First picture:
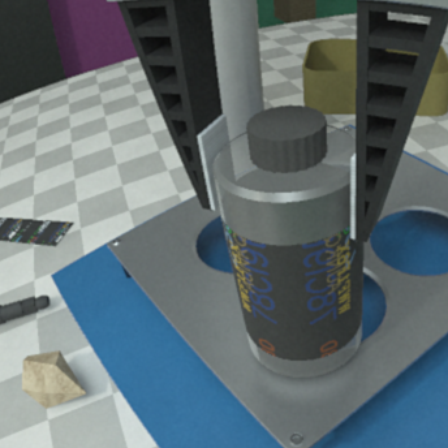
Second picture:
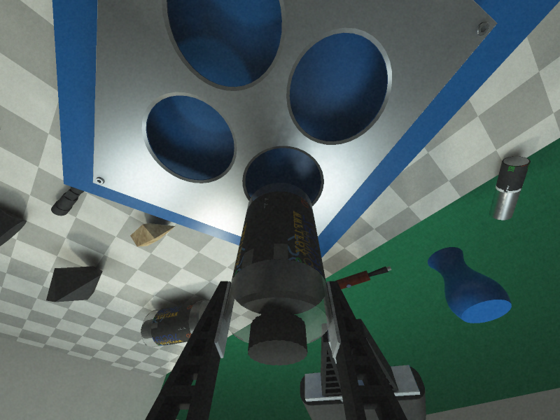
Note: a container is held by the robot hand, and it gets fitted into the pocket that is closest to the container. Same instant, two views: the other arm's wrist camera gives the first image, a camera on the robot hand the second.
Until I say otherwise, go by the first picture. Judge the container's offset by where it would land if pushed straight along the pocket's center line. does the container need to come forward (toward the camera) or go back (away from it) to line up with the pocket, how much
back, 20 mm
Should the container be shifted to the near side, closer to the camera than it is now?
No
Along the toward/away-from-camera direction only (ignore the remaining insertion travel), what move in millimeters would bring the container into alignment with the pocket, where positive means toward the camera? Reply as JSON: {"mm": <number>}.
{"mm": -20}
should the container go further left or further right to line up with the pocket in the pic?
further right
